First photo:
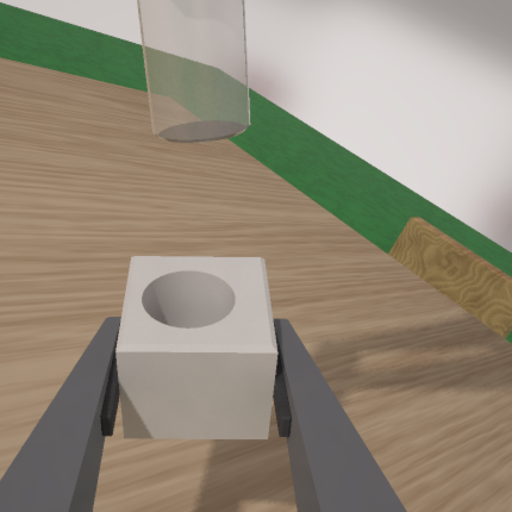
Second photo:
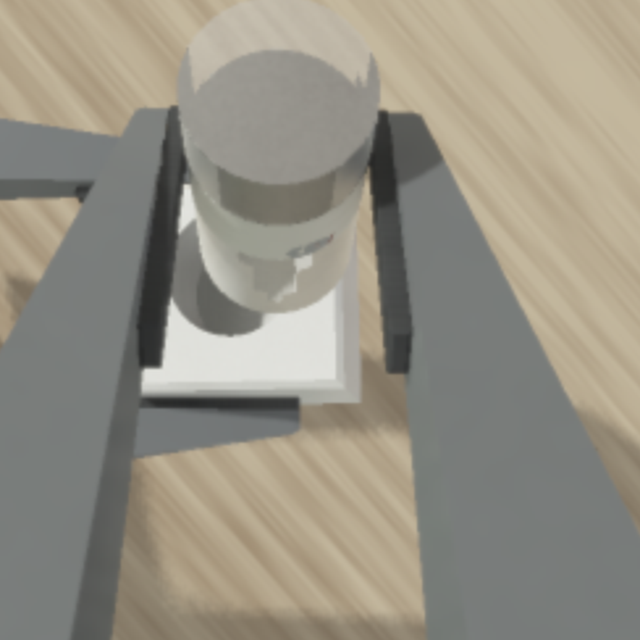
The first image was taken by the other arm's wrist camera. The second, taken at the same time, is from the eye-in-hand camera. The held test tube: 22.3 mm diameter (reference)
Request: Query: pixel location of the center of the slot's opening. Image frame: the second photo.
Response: (230, 269)

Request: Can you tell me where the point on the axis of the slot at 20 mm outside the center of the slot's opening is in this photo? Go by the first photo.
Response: (188, 228)

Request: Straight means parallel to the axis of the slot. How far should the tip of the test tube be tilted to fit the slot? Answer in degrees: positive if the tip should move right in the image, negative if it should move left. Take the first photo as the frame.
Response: -5°

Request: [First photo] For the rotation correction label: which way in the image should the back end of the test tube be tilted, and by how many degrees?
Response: Right, 5°

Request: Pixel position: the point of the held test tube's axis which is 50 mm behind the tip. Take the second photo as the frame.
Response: (278, 111)

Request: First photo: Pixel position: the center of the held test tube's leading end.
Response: (201, 131)

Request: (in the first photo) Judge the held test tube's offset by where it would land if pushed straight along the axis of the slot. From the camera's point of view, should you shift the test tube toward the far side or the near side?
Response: The near side

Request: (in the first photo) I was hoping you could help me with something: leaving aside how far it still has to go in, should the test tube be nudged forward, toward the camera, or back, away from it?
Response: forward

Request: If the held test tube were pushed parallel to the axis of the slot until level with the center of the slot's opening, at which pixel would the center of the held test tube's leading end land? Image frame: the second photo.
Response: (309, 283)

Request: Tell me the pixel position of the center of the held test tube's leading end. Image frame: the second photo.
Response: (276, 240)

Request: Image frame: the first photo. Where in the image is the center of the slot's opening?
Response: (188, 297)

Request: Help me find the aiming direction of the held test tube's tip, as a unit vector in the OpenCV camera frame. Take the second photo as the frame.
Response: [0.01, 0.40, 0.92]

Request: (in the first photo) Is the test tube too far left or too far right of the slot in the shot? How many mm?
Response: Right, 3 mm

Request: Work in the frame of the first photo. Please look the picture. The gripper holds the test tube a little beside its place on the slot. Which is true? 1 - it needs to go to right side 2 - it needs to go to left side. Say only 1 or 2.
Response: 2

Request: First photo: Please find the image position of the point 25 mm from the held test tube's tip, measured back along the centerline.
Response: (191, 12)

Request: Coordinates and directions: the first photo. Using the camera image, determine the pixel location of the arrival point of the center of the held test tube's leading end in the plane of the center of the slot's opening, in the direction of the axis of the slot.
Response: (200, 265)

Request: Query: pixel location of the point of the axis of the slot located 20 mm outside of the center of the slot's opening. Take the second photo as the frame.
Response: (208, 248)

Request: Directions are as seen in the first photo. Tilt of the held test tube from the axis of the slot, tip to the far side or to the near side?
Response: Near side

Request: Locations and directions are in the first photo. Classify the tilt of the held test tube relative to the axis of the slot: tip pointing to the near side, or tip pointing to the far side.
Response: Near side
